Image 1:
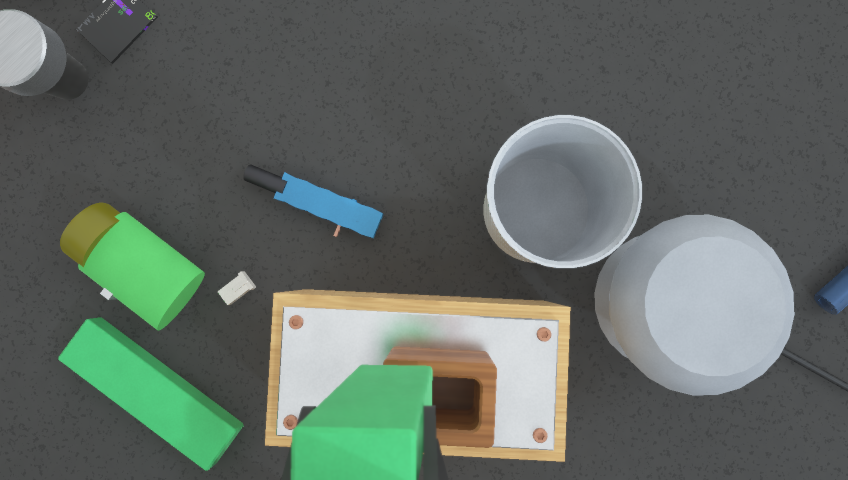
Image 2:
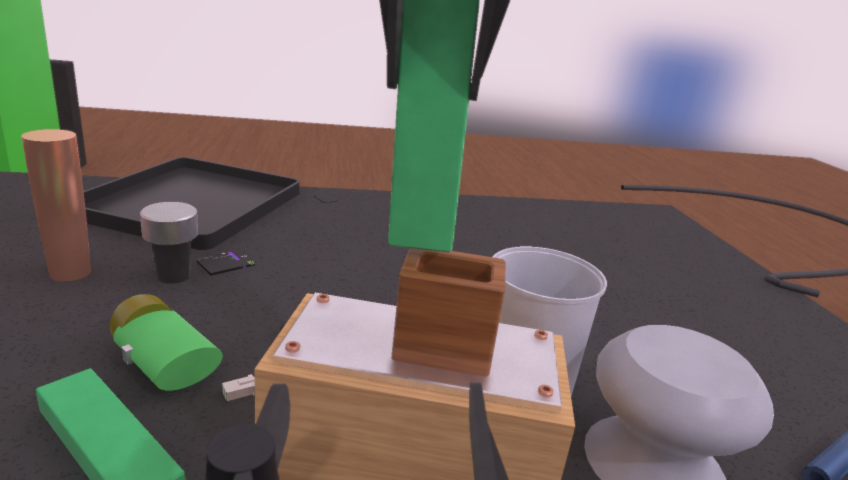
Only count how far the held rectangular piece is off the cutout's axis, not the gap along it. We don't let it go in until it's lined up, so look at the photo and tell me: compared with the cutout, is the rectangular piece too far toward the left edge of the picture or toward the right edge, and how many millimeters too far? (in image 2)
Toward the left edge, 13.3 mm
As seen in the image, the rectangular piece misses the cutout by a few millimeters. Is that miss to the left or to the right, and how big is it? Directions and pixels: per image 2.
To the left, 13.3 mm
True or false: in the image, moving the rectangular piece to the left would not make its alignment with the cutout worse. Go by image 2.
False
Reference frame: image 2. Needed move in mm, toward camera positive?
6.4 mm
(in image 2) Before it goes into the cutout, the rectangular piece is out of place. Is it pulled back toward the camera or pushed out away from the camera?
Pushed out
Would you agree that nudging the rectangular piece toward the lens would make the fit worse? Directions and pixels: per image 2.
No
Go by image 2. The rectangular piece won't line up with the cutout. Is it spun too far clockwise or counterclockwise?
It's spun 2° too far counterclockwise.
